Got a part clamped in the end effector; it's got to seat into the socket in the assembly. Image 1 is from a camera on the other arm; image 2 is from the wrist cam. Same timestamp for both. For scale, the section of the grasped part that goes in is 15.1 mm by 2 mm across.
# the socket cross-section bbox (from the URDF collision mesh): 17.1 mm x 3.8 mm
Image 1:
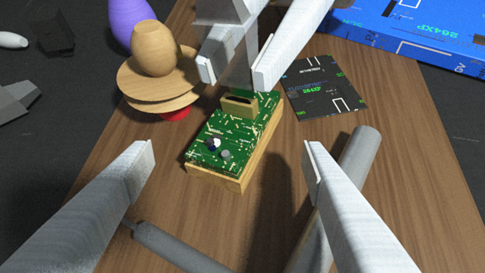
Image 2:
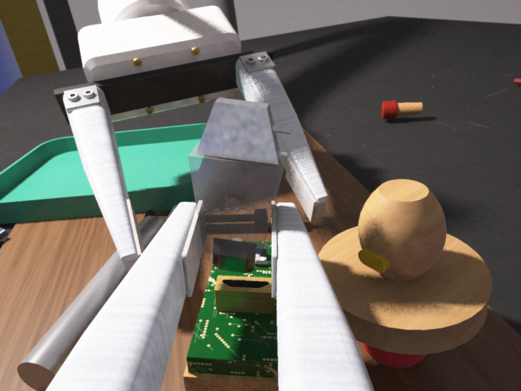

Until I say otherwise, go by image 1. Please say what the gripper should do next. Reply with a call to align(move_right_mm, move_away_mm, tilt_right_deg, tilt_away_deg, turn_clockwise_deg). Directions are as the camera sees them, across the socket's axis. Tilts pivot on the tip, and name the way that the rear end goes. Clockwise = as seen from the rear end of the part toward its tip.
align(-3.1, 3.5, 4, -2, -4)
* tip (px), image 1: (243, 95)
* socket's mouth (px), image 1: (238, 99)
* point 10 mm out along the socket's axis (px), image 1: (235, 86)
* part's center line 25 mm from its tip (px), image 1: (233, 57)
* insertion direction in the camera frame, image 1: [0.13, 0.64, 0.76]
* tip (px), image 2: (232, 269)
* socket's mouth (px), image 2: (245, 283)
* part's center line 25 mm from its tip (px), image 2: (236, 209)
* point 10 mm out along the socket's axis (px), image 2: (244, 261)
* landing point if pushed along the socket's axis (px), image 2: (233, 280)
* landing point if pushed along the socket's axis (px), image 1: (244, 102)
